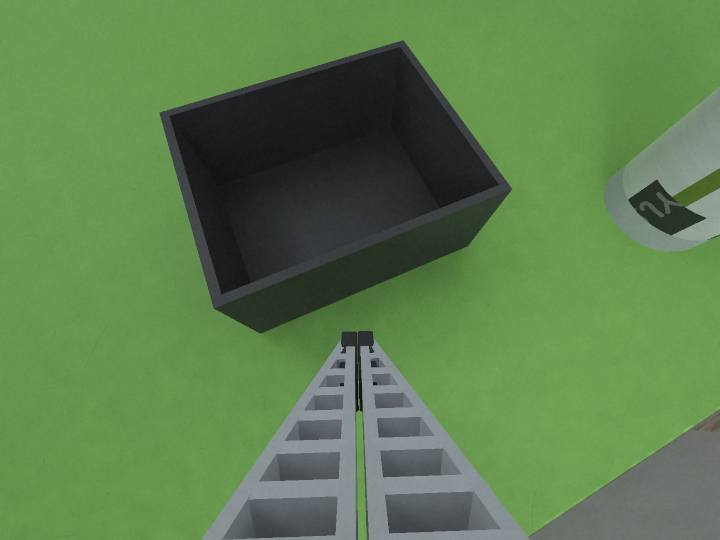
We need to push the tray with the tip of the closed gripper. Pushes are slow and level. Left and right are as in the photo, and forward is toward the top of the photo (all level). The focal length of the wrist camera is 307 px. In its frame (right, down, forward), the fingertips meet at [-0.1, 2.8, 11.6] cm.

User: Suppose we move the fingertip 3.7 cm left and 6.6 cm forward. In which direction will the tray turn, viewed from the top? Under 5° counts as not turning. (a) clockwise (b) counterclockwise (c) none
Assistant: a

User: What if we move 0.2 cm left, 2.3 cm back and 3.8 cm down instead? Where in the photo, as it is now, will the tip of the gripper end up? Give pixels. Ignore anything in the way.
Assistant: [353, 404]

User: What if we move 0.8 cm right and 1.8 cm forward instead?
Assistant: [377, 298]

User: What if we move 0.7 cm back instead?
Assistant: [357, 362]

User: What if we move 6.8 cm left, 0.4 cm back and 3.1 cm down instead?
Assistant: [211, 360]
